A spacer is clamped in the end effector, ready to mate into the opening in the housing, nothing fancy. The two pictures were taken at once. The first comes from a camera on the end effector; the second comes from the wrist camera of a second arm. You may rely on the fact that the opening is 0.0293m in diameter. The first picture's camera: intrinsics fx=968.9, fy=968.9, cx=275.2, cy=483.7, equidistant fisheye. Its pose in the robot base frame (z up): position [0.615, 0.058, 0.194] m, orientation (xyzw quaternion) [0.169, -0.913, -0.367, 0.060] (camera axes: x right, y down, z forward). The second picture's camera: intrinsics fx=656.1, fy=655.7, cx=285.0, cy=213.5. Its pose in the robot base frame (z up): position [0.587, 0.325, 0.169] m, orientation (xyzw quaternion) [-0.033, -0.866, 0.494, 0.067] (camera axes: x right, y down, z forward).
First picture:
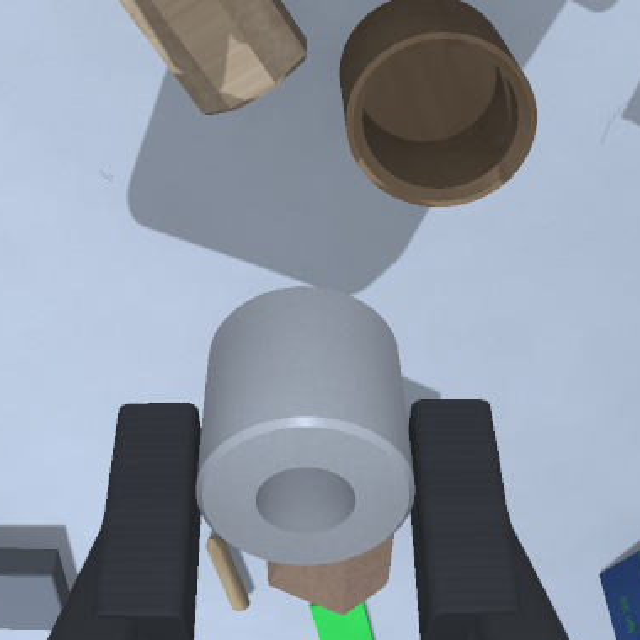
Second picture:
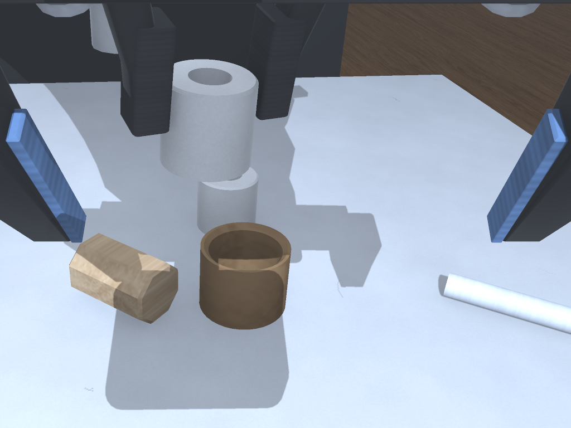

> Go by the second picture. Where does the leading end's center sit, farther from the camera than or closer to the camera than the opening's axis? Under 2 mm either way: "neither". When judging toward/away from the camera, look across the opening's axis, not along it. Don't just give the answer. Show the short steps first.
The second picture: leading end at (205, 158), opening at (246, 245)
The first picture: leading end at (303, 364), opening at (442, 123)
Let g be the gap along the axis, d the offset away from the second picture's camera, and s the offset to the right in the second picture
s ≈ -15.4 mm
In the second picture it looks 26.6 mm out along the axis: 0.84 g + 0.55 d + 0.02 s = 26.6
In the first picture it looks 27.1 mm out along the axis: 0.4 g - 0.62 d + 0.67 s = 27.1
Solving: g = 50.3 mm, d = -27.9 mm
Final answer: Closer

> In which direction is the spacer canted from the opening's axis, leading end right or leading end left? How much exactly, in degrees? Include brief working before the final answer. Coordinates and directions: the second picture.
Leading end at (205, 158)
20 mm back along its center line: (208, 99)
If it were straight, that would be at (207, 98)
The difference has a component of 2.0 px right
At about 3.38 px/mm, that's 2.0 / 3.38 = 0.6 mm
Its rear end leans asin(0.6 / 20) = 2° that way, so its leading end points left
Final answer: Left, 2°

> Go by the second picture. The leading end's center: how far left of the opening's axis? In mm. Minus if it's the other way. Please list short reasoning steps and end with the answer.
Leading end at (205, 158), opening at (246, 245)
Gap along the axis ≈ 50.4 mm
Pushed straight in, it lands at (202, 287)
Its miss has a component of 41.4 px left
Scale that way ≈ 2.7 px/mm
Offset = 41.4 / 2.7 = 15.3 mm
Final answer: 15.3

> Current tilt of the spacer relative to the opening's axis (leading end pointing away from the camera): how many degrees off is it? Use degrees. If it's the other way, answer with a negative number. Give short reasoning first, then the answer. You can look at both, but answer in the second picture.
If it were straight, the spacer would be seen about 64° from end-on
It's seen about 61° from end-on
Its rear end leans 64 - 61 = 3° closer to the camera, so its leading end points farther from the camera
Final answer: 3
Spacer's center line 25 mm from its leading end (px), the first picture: (305, 487)
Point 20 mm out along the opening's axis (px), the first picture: (458, 168)
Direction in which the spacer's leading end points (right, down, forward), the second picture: [-0.11, 0.83, 0.55]
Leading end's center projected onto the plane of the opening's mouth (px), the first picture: (301, 208)

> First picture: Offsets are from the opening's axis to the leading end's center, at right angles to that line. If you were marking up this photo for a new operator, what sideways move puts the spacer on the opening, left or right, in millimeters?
Right, 28.7 mm

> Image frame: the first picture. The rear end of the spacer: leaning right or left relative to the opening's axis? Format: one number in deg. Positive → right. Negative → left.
-1

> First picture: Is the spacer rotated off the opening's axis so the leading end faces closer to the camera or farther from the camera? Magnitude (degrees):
Closer, 4°

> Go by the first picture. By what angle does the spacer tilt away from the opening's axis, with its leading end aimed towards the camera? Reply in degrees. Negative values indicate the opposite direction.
4
